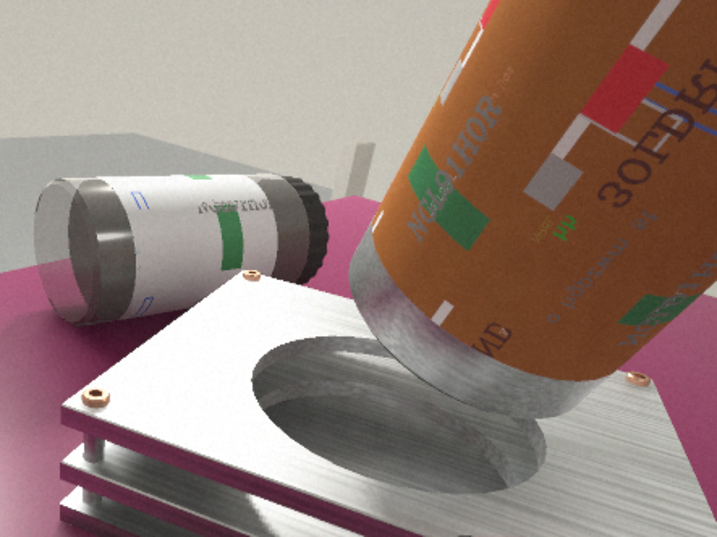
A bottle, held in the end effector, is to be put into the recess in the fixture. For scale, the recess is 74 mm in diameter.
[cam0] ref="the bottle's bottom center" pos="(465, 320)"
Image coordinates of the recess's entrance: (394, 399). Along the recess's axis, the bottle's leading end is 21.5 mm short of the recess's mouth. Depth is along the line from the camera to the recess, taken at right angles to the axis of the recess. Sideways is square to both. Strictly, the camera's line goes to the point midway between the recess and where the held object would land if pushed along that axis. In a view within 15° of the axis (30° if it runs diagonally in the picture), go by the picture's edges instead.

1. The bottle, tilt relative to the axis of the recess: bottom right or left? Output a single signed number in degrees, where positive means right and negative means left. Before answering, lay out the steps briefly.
Bottom at (465, 320)
50 mm back along its center line: (609, 134)
If it were straight, that would be at (542, 102)
The difference has a component of 70.9 px right
At about 5.41 px/mm, that's 70.9 / 5.41 = 13.1 mm
Its upper end leans asin(13.1 / 50) = 15° that way, so its bottom points left
So: -15

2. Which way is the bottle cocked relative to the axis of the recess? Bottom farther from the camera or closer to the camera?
Farther

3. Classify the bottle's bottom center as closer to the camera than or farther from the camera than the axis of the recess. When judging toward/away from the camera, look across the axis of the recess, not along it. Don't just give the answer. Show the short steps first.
Bottom at (465, 320), recess at (394, 399)
Gap along the axis ≈ 21.5 mm
Pushed straight in, it lands at (439, 393)
Its miss has a component of 19.1 px farther from the camera
Scale that way ≈ 1.71 px/mm
Offset = 19.1 / 1.71 = 11.2 mm
So: Farther
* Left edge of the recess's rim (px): (260, 358)
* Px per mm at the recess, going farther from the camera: 1.8
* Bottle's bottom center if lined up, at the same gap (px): (418, 323)
